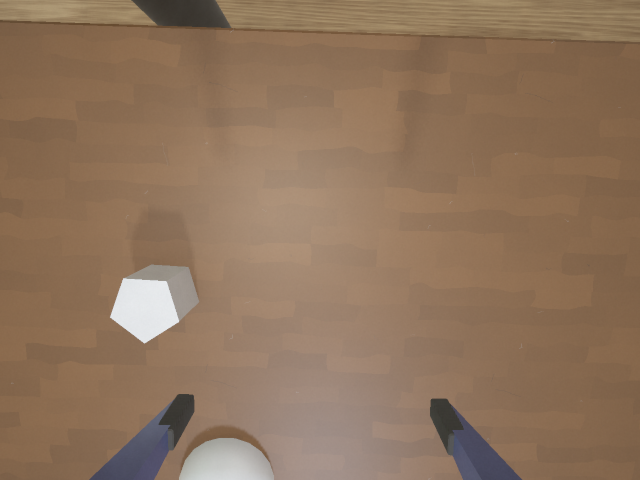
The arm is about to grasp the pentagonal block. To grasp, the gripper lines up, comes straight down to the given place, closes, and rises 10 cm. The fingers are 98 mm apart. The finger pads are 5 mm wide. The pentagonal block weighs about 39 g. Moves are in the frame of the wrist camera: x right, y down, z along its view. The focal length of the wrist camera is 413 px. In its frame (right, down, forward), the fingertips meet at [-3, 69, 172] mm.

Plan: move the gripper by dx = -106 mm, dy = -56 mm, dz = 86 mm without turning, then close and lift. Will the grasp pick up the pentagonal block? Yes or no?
No

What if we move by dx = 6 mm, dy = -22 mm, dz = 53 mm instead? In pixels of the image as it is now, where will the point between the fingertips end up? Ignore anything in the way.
[325, 325]

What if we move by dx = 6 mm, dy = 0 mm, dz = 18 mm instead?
[325, 389]

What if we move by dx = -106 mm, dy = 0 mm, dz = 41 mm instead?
[109, 373]

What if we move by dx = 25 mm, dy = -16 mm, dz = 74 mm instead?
[356, 329]

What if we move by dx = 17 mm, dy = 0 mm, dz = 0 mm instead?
[353, 405]

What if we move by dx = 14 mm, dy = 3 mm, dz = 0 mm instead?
[345, 412]
